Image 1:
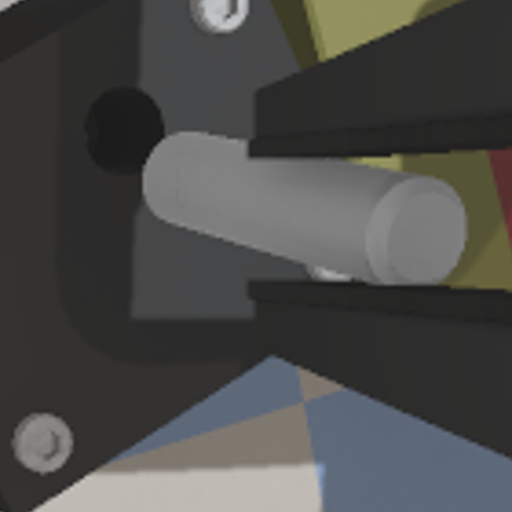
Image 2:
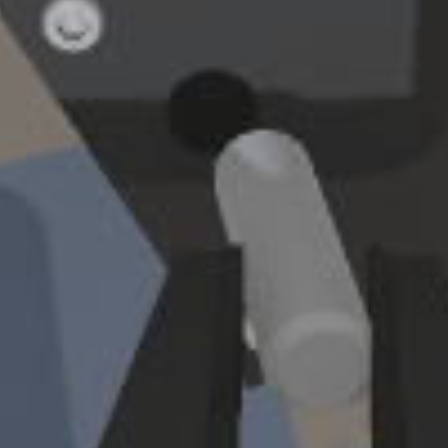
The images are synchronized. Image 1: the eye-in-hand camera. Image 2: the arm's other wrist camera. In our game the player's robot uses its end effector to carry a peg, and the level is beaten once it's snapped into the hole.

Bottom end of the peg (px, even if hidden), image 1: x=178, y=176
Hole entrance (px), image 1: x=124, y=131
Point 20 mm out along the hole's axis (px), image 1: x=253, y=130
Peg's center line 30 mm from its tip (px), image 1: x=419, y=235
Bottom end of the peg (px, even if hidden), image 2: x=261, y=169
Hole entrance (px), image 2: x=212, y=112
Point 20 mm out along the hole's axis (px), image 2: x=214, y=220
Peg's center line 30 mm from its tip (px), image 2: x=321, y=364
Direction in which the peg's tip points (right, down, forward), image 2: [-0.08, -0.34, 0.94]
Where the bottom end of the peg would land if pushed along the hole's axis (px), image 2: x=257, y=118
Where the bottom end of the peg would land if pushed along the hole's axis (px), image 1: x=118, y=173
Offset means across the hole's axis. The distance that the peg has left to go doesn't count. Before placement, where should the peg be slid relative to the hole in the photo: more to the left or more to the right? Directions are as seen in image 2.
It should be slid more to the left.
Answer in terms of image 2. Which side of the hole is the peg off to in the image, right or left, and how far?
Right, 4.0 mm
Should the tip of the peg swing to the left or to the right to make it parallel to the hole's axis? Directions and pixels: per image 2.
Right
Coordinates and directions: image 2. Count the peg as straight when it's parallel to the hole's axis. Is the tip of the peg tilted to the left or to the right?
The tip is tilted to the left.
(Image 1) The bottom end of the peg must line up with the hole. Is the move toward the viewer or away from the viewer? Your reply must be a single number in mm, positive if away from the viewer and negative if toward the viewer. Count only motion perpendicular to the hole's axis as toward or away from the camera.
0.5
